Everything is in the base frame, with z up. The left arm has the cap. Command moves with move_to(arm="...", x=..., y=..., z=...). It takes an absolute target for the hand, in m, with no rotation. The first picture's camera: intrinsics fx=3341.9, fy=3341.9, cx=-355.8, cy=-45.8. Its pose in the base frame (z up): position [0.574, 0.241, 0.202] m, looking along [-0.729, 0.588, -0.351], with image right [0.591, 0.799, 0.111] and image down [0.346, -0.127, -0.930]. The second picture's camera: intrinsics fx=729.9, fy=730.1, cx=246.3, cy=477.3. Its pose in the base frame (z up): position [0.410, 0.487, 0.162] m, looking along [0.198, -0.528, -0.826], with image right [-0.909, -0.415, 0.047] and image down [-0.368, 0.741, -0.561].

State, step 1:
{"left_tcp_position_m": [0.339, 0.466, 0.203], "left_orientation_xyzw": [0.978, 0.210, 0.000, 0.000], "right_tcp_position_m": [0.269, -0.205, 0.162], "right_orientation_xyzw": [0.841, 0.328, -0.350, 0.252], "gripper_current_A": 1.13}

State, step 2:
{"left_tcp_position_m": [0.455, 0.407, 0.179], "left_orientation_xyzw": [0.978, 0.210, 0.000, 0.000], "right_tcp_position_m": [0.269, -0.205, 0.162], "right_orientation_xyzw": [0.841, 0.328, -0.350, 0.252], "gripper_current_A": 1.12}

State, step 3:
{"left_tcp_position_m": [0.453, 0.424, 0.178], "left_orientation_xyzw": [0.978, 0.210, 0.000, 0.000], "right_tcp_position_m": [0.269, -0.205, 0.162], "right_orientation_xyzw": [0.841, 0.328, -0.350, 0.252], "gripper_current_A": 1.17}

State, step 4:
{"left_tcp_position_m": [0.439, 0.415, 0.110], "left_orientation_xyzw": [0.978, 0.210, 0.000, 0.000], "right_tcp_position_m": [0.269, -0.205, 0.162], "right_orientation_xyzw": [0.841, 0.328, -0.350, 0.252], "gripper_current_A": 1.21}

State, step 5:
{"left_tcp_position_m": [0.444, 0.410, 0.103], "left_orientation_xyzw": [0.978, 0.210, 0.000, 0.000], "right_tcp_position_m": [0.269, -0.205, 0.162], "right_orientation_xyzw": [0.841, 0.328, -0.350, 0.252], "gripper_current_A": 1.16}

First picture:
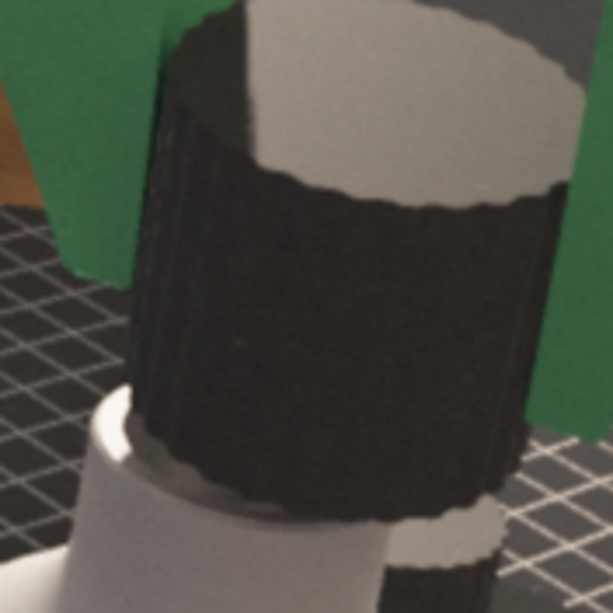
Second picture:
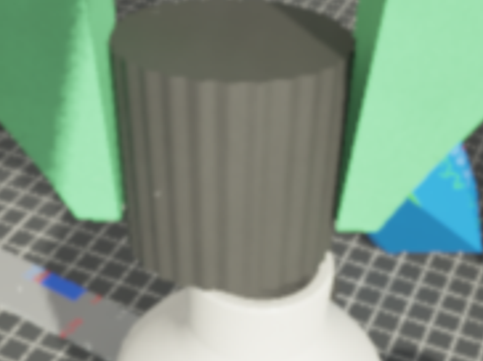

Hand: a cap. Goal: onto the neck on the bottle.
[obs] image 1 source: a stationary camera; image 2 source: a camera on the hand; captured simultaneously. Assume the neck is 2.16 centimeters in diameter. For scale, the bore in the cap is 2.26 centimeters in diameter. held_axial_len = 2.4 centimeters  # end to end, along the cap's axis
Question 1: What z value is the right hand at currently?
0.162 m
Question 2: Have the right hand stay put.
move_to(arm="right", x=0.269, y=-0.205, z=0.162)
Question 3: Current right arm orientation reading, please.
[0.841, 0.328, -0.350, 0.252]
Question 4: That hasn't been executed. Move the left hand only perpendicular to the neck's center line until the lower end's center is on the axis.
move_to(arm="left", x=0.441, y=0.407, z=0.103)
